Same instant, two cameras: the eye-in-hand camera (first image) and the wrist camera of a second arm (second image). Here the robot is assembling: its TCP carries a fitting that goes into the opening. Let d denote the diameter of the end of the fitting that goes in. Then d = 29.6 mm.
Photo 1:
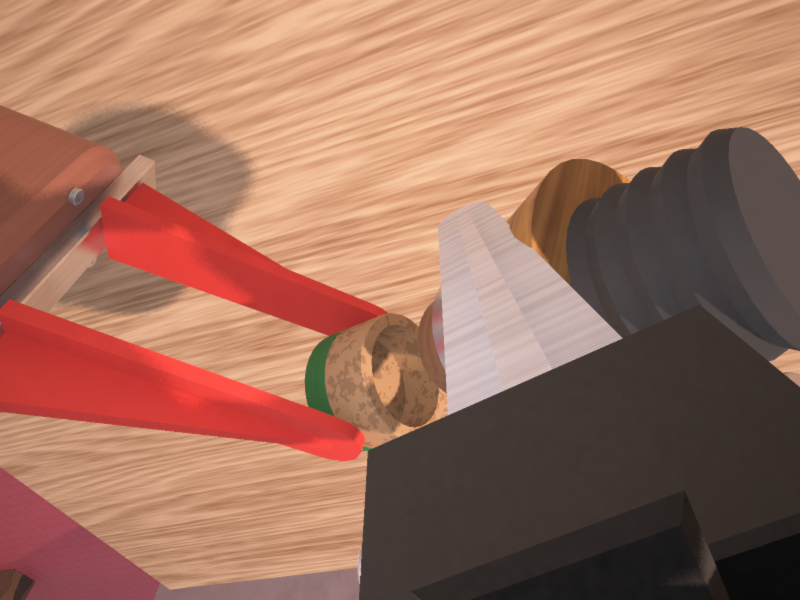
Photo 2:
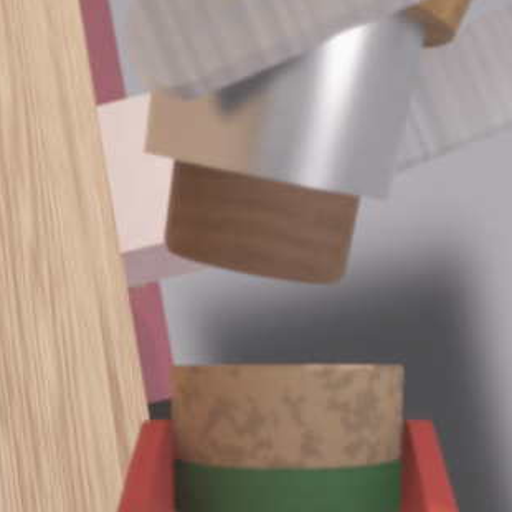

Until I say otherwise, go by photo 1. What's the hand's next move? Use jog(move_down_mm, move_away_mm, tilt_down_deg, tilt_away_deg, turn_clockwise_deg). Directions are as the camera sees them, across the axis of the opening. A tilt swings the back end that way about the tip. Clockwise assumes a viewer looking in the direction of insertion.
jog(3.0, -4.6, 1, 17, 0)
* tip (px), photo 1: [458, 347]
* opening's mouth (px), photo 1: [407, 374]
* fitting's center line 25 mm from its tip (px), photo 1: [524, 323]
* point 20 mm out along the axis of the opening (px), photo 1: [464, 357]
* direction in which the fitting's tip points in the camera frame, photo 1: [-0.55, 0.30, 0.78]
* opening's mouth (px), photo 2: [287, 365]
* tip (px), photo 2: [254, 264]
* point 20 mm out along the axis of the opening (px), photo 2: [287, 239]
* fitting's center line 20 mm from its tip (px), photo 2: [275, 133]
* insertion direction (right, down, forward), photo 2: [0.00, 0.99, 0.12]
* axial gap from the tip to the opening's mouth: 16 mm
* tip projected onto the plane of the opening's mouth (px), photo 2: [254, 365]
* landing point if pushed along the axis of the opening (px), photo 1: [413, 361]
